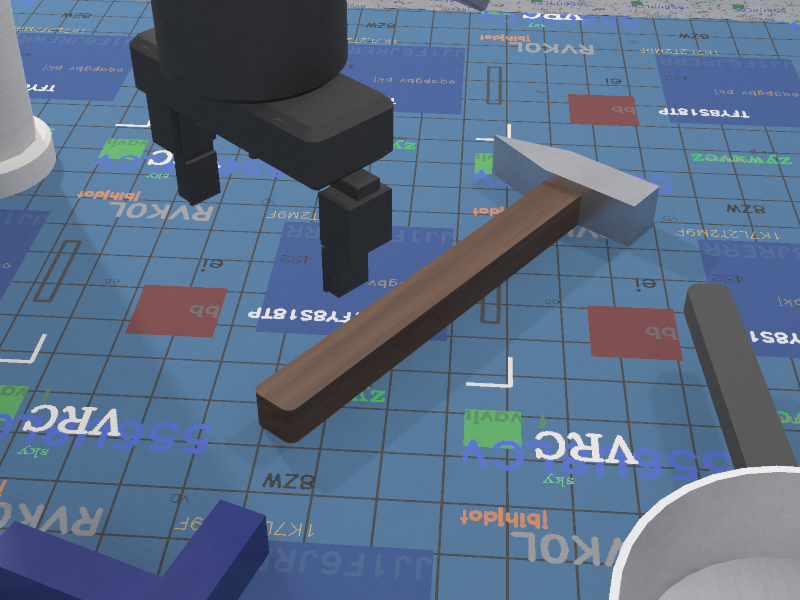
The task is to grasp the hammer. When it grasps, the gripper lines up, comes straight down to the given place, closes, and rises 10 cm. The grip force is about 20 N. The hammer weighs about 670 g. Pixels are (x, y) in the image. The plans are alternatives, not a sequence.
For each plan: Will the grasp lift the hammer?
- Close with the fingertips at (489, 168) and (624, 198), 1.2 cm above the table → No.
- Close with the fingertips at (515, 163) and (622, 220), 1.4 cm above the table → No.
